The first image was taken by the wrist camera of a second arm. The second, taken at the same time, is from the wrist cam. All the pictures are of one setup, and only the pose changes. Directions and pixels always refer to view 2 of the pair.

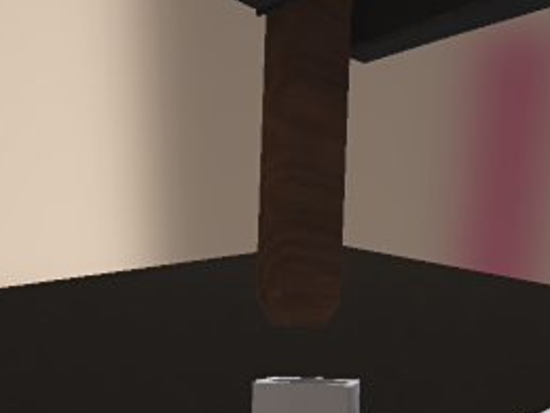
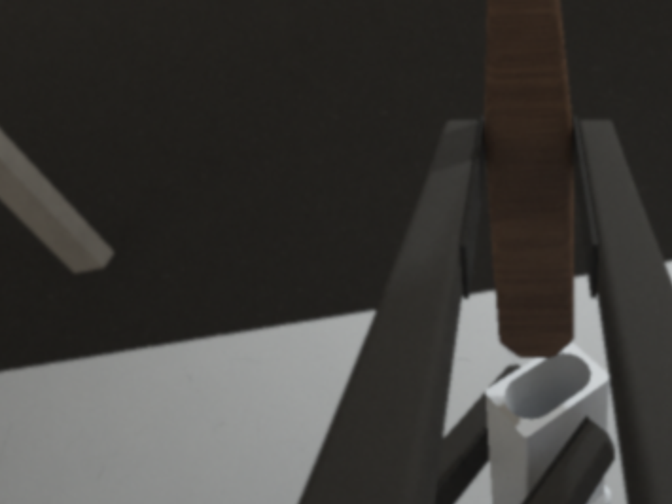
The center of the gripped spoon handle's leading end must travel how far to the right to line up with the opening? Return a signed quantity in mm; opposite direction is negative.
+2.3

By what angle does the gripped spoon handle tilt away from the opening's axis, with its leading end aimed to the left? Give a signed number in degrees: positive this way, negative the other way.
-1
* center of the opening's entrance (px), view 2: (548, 384)

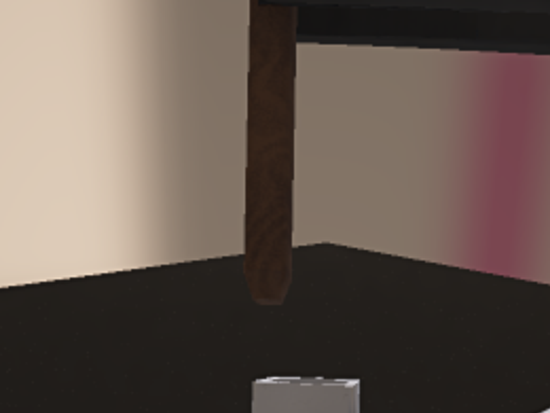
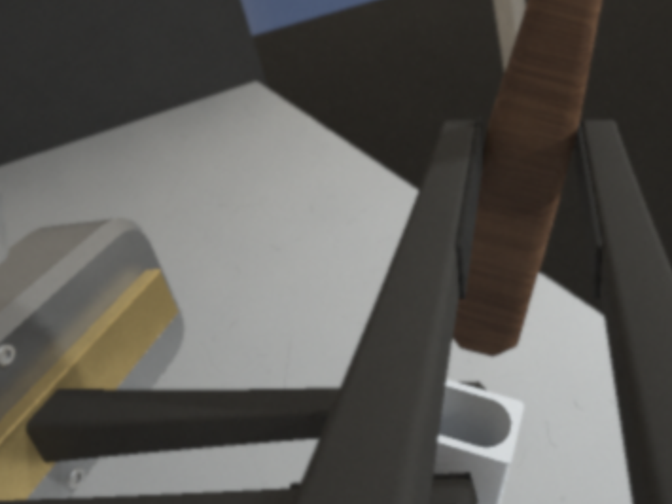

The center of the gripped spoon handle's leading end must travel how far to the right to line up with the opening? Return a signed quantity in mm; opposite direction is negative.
-0.3

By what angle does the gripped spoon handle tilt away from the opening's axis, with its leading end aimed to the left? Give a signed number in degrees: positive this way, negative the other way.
+2
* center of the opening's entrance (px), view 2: (463, 415)

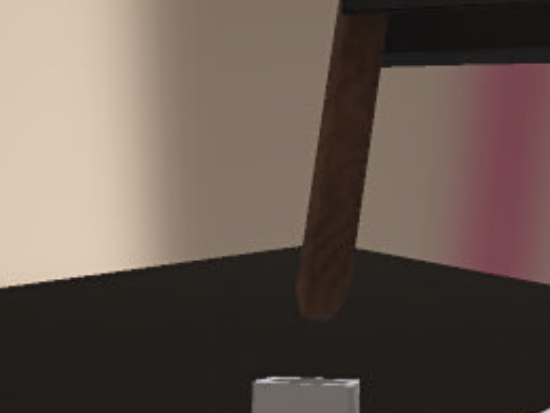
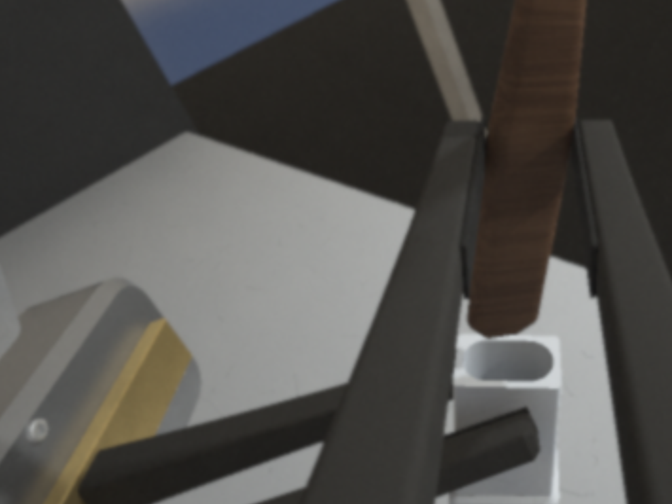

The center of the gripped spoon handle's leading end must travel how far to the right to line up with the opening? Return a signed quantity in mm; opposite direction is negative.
+1.7

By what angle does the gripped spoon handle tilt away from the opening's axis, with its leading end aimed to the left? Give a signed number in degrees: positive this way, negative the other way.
+5
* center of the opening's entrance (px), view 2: (508, 359)
